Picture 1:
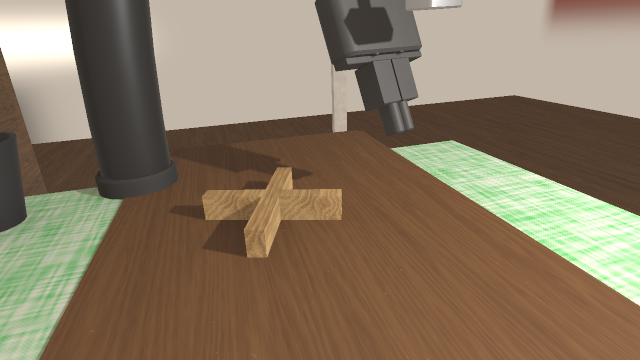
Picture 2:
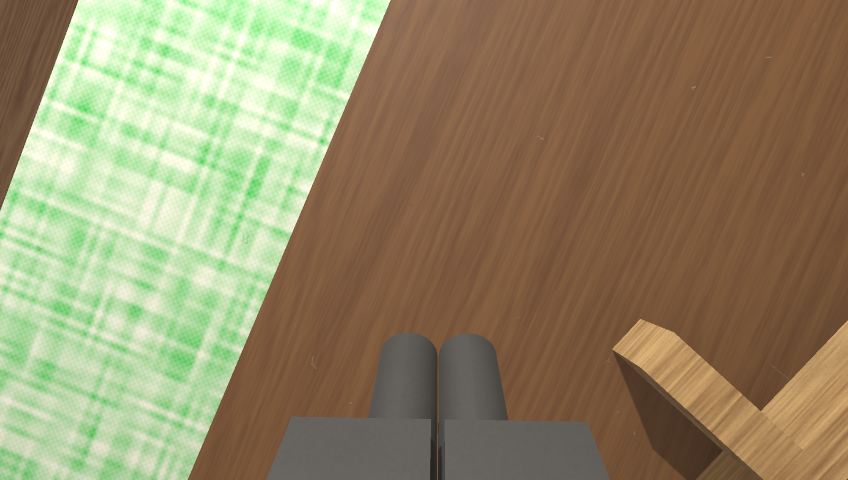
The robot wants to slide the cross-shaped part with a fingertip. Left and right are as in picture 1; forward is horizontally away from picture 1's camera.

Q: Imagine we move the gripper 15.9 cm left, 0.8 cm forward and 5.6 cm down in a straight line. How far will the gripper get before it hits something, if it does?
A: About 12.2 cm
